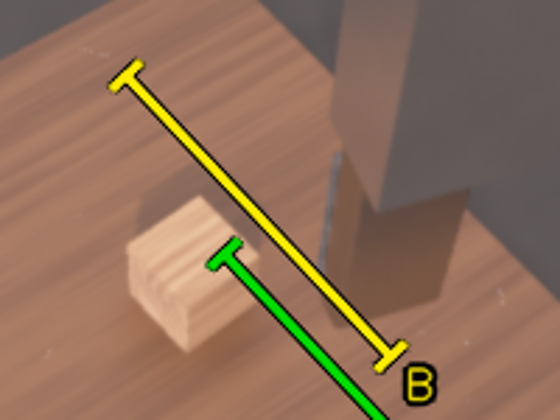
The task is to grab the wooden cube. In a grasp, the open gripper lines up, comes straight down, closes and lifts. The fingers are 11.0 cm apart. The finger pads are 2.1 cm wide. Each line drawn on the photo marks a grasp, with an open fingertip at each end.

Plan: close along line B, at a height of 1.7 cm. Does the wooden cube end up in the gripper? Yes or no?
No
